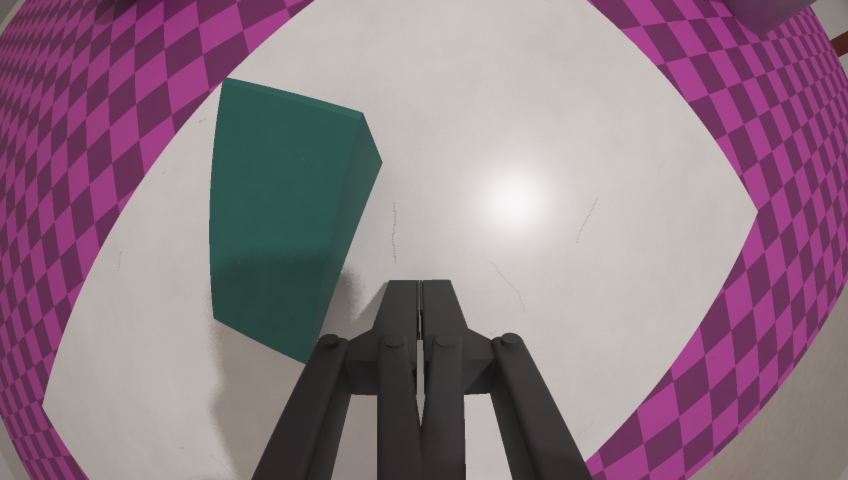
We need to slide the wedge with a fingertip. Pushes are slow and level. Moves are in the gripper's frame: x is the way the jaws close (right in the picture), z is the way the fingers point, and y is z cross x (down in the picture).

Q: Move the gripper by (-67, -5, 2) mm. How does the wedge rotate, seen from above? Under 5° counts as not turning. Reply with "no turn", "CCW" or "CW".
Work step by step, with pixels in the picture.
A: The push goes from (419, 294) to (242, 275).
In the picture, it goes mostly left.
The center of mass is at (285, 209). Projected to the push's height, it's at (296, 212).
The push's line passes below the center of mass.
Pushing left, below the center of mass, turns it clockwise.
Answer: CW

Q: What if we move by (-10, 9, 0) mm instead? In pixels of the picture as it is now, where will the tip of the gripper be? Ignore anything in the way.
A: (392, 316)

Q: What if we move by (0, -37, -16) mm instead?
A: (419, 196)

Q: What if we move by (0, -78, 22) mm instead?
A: (419, 71)
